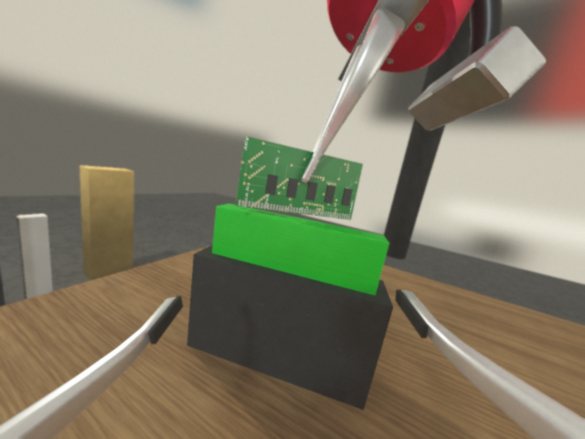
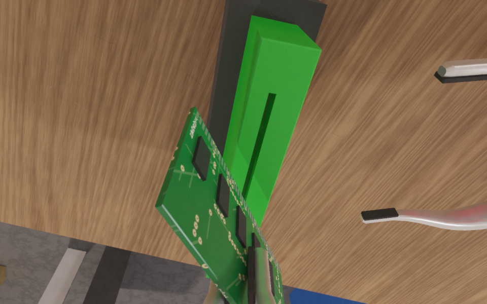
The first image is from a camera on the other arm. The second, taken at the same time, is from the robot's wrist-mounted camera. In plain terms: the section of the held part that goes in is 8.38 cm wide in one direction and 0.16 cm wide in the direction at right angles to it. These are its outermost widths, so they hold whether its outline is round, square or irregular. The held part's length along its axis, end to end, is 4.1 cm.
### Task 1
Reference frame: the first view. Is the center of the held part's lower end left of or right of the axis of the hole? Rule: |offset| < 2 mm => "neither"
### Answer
neither
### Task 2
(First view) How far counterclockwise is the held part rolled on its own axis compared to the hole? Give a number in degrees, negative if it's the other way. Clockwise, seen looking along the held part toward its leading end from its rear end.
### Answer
33
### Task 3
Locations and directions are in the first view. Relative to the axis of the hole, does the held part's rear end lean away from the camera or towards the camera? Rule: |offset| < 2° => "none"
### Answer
away
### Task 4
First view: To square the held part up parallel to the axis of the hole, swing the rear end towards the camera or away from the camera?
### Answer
towards
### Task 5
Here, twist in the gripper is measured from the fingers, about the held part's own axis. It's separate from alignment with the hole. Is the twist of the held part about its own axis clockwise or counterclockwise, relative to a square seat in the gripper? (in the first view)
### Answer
counterclockwise
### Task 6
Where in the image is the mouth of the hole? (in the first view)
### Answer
(297, 219)
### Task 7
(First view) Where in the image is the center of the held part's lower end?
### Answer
(298, 213)
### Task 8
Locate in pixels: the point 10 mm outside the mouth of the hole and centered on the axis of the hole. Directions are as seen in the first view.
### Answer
(300, 205)
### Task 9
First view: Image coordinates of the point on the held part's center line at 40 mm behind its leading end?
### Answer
(309, 153)
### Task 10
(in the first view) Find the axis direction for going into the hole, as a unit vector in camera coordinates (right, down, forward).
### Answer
[-0.16, 0.97, 0.21]
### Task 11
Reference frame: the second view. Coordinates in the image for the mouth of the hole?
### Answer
(244, 195)
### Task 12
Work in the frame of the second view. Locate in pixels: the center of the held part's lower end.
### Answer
(244, 203)
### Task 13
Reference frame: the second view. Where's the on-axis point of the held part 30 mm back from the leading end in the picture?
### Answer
(244, 278)
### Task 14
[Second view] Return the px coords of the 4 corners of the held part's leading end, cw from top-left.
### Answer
(193, 113), (198, 111), (279, 265), (275, 265)
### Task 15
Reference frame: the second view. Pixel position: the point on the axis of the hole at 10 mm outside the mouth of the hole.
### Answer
(245, 215)
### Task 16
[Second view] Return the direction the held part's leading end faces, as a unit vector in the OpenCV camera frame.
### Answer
[0.01, -0.56, 0.83]
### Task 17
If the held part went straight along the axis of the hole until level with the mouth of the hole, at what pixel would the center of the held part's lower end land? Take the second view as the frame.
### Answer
(243, 195)
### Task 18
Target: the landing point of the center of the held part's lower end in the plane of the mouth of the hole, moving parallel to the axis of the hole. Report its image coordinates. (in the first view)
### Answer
(297, 219)
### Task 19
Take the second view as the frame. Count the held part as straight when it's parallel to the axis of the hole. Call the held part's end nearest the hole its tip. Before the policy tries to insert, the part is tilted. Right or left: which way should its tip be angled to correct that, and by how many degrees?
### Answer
Left, 3 degrees
